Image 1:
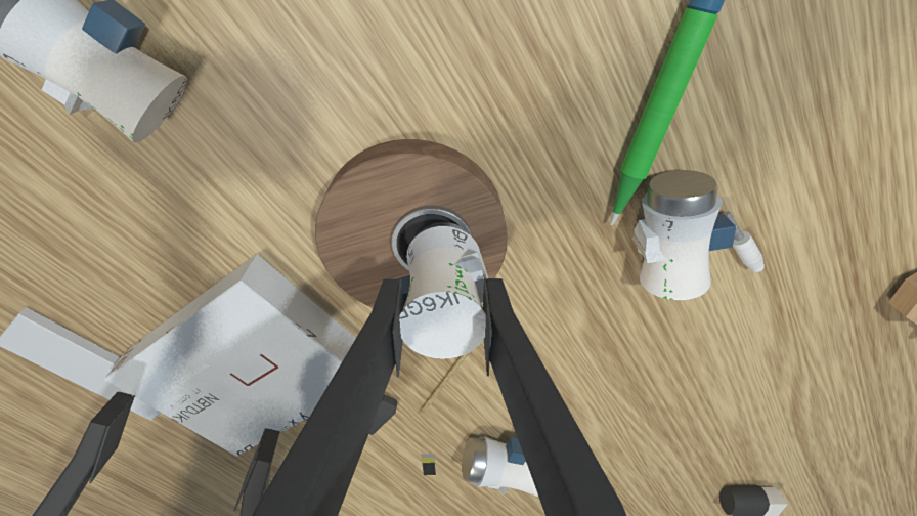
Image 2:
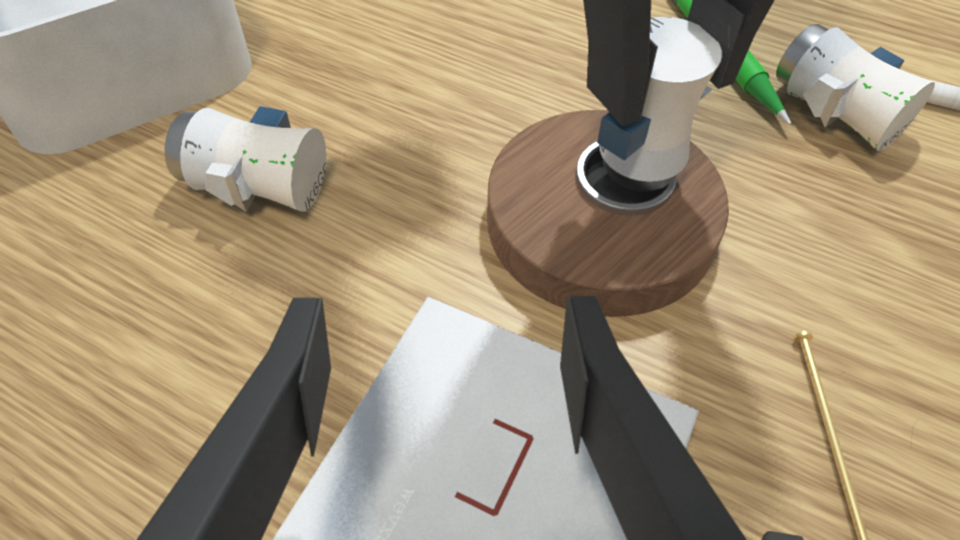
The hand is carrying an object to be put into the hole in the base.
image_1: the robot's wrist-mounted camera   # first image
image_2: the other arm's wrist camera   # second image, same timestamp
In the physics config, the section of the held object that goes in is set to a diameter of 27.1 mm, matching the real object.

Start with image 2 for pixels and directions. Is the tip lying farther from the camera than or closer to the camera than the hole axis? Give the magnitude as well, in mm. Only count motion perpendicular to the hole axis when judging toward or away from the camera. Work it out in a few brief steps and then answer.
Image 2: tip at (640, 164), hole at (626, 171)
Image 1: tip at (443, 247), hole at (432, 245)
Let g be the gap along the axis, d the offset away from image 2's camera, and s the offset to the right in image 2
s ≈ 4.1 mm
In image 2 it looks 3.2 mm out along the axis: 0.7 g + 0.71 d - 0.01 s = 3.2
In image 1 it looks 0.7 mm out along the axis: 0.54 g - 0.64 d + 0.55 s = 0.7
Solving: g = 1.2 mm, d = 3.4 mm
=> 3.4 mm farther
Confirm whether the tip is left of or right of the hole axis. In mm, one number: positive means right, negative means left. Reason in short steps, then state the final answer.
Tip at (640, 164), hole at (626, 171)
Gap along the axis ≈ 1.1 mm
Pushed straight in, it lands at (639, 167)
Its miss has a component of 11.6 px right
Scale that way ≈ 2.79 px/mm
Offset = 11.6 / 2.79 = 4.2 mm
=> 4.2
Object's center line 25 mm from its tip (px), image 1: (443, 281)
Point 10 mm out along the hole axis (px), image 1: (431, 257)
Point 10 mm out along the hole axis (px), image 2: (631, 151)
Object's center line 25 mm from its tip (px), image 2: (653, 113)
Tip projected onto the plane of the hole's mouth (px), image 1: (443, 246)
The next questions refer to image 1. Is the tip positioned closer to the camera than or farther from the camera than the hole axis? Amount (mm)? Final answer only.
0.3 mm farther
